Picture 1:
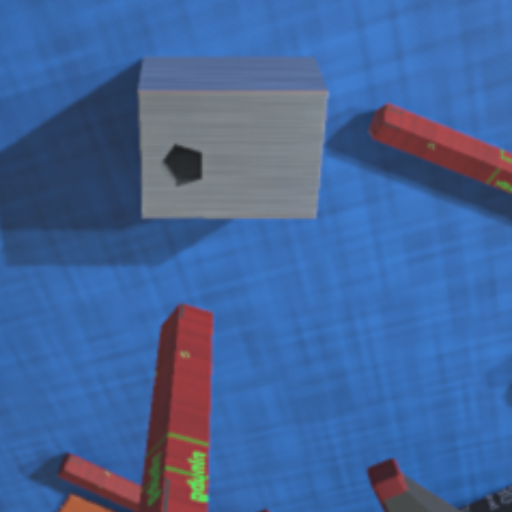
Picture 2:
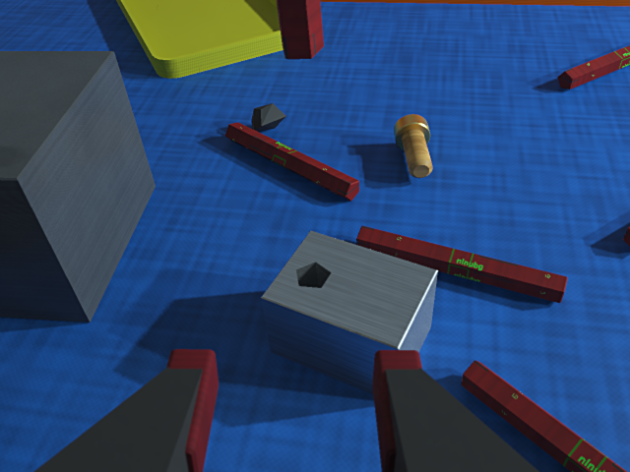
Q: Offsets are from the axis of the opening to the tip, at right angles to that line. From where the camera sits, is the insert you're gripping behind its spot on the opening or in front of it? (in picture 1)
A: In front
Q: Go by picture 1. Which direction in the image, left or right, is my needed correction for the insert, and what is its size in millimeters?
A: Left, 2.3 mm
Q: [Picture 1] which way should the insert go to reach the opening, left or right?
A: left
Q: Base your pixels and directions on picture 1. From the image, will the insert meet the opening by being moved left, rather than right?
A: Yes
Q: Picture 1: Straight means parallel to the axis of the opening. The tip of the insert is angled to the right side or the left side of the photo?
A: It is angled to the right side.
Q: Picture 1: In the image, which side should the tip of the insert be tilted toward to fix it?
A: Left
